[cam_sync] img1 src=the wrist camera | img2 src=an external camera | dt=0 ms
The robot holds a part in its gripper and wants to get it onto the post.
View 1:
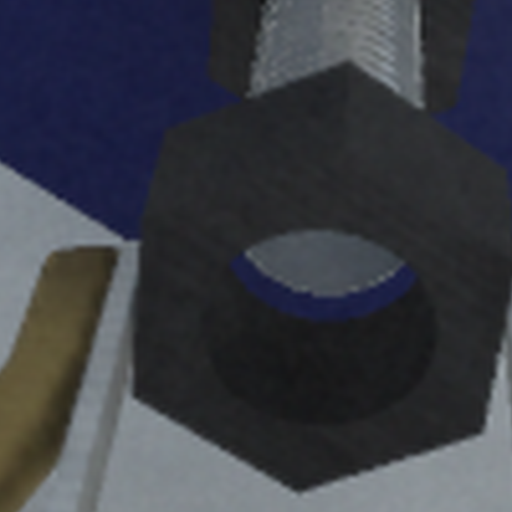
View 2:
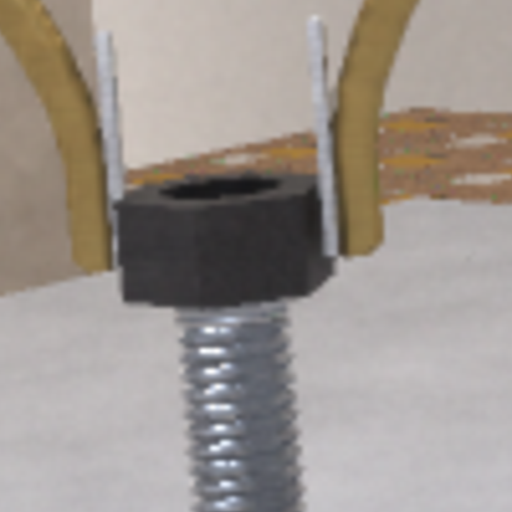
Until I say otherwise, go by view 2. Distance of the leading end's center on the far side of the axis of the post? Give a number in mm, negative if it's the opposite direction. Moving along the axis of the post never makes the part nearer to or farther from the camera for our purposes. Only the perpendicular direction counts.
0
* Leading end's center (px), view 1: [326, 232]
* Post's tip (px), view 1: [327, 215]
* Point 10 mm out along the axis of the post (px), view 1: [323, 269]
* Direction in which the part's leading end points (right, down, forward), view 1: [0.00, -0.52, 0.85]
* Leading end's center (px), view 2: [230, 289]
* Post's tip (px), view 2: [231, 307]
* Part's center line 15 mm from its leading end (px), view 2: [222, 200]
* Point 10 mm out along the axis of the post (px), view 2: [226, 248]
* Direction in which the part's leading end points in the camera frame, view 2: [0.09, 0.99, 0.13]
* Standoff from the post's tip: 3 mm
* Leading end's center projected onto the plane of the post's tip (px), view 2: [231, 307]
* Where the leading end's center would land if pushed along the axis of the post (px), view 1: [327, 216]
